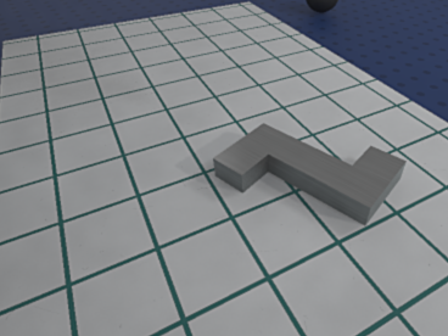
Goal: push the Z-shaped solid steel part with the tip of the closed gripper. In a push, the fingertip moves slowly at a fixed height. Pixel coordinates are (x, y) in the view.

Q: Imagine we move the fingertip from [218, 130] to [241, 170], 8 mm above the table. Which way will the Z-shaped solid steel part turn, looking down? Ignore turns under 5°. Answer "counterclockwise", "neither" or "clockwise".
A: counterclockwise
